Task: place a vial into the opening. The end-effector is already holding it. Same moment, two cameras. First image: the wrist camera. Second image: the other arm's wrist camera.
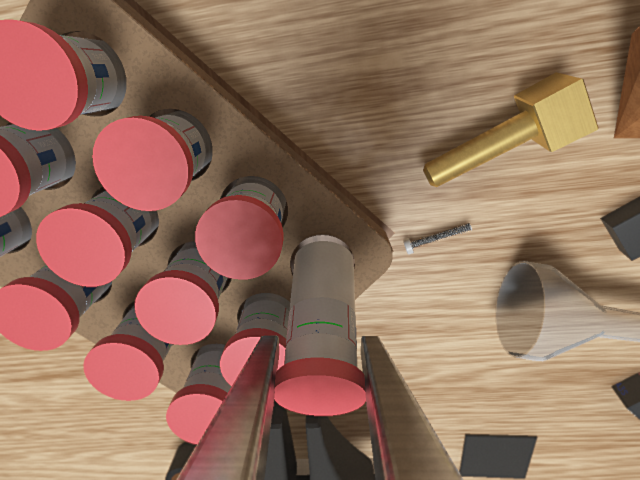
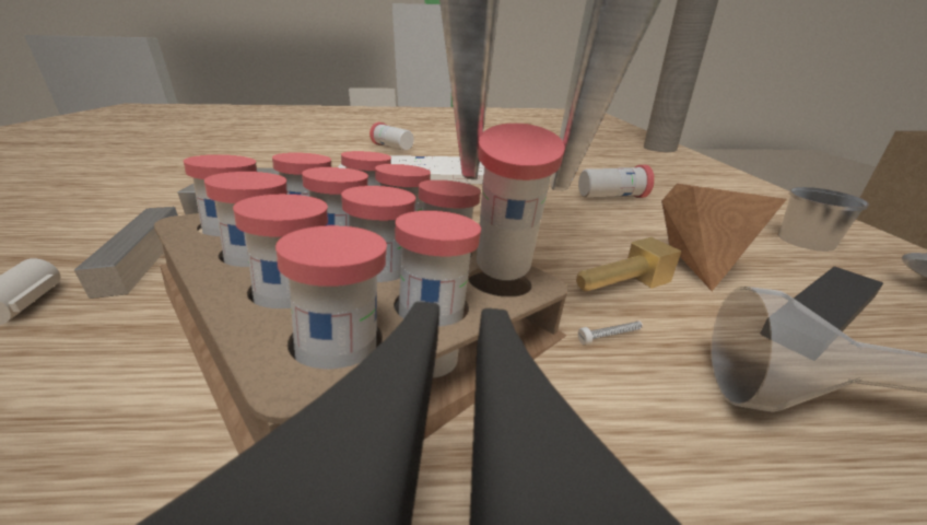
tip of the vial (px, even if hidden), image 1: (324, 259)
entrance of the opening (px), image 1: (322, 265)
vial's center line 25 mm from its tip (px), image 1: (322, 311)
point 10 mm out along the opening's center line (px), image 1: (322, 276)
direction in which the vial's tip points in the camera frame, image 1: [0.03, -0.71, 0.71]
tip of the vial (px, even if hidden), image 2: (503, 261)
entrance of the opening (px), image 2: (499, 281)
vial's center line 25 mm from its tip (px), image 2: (510, 215)
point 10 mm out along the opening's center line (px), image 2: (503, 259)
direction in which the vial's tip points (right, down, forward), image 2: [-0.03, 0.70, 0.71]
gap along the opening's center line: 6.7 mm
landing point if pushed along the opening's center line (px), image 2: (501, 275)
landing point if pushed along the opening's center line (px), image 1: (323, 252)

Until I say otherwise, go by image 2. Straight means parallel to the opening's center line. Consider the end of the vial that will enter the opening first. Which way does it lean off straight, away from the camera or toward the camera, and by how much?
Away from the camera, 21°

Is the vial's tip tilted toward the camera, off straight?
No.

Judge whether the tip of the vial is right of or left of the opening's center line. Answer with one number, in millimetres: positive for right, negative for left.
0.3

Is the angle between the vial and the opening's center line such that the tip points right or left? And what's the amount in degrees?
1 deg right

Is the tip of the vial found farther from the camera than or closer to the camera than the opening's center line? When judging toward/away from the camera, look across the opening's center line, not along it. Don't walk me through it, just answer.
farther

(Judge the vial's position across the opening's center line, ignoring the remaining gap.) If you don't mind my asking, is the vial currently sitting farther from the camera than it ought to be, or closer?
farther
